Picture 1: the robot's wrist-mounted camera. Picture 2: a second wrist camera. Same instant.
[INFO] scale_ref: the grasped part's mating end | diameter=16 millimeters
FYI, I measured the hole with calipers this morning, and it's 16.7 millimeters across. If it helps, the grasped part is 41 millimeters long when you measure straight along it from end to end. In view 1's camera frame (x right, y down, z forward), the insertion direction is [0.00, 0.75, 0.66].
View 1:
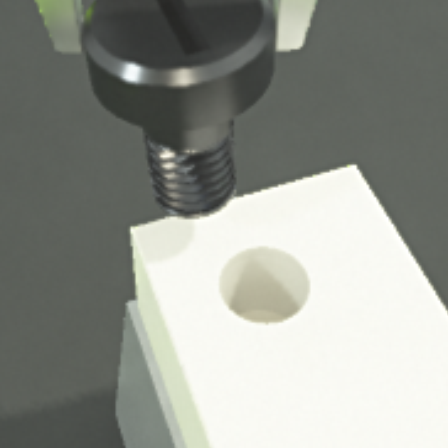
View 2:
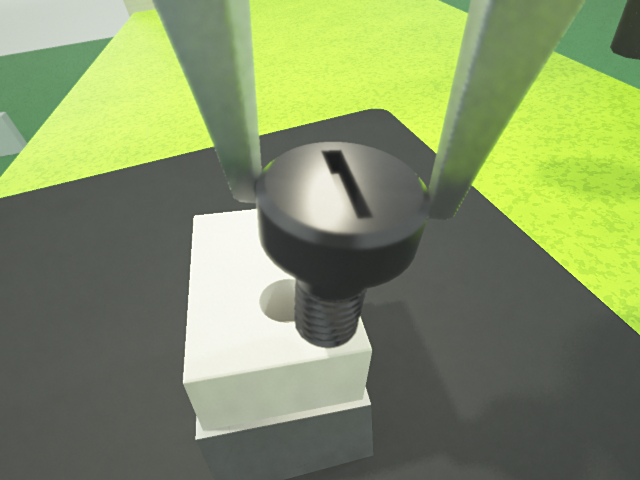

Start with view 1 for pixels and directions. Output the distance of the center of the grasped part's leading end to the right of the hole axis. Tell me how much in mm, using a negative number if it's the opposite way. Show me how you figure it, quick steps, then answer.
Tip at (194, 188), hole at (264, 284)
Gap along the axis ≈ 10.3 mm
Pushed straight in, it lands at (195, 223)
Its miss has a component of 70.1 px to the left
Scale that way ≈ 5.35 px/mm
Offset = 70.1 / 5.35 = 13.1 mm
Answer: -13.1

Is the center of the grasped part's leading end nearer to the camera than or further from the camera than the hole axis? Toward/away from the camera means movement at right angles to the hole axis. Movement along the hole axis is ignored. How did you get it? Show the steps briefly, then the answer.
View 1: tip at (194, 188), hole at (264, 284)
View 2: tip at (326, 321), hole at (287, 299)
Let g be the gap along the axis, d the offset away from view 1's camera, and s the offset to the right in view 1
s ≈ -13.1 mm
In view 1 it looks 16.3 mm out along the axis: 0.57 g + 0.82 d + 0.05 s = 16.3
In view 2 it looks -6.0 mm out along the axis: 0.65 g - 0.73 d + 0.2 s = -6.0
Solving: g = 10.1 mm, d = 13.6 mm
Answer: Further

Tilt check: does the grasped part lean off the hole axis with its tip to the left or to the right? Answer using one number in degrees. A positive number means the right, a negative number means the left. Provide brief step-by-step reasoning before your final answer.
Tip at (194, 188)
30 mm back along its center line: (182, 66)
If it were straight, that would be at (191, 68)
The difference has a component of 9.5 px to the left
At about 6.08 px/mm, that's 9.5 / 6.08 = 1.6 mm
Its tail end leans asin(1.6 / 30) = 3° that way, so its tip points to the right
Answer: +3

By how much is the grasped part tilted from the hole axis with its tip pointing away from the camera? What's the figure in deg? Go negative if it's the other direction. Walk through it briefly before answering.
If it were straight, the grasped part would be seen about 40° from end-on
It's seen about 42° from end-on
Its tail end leans 42 - 40 = 2° further from the camera, so its tip points nearer to the camera
Answer: -2
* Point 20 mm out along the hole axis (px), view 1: (268, 213)
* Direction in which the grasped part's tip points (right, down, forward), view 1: [0.05, 0.76, 0.64]
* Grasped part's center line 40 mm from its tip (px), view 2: (343, 185)
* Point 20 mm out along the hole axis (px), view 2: (284, 248)
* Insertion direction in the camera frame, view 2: [-0.02, 0.76, 0.65]
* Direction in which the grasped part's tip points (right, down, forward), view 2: [-0.07, 0.73, 0.68]
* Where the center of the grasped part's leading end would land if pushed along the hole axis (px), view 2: (324, 345)

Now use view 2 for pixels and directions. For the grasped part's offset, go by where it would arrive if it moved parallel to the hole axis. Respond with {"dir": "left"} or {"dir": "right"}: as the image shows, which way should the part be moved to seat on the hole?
{"dir": "left"}

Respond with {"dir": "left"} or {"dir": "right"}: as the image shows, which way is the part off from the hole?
{"dir": "right"}
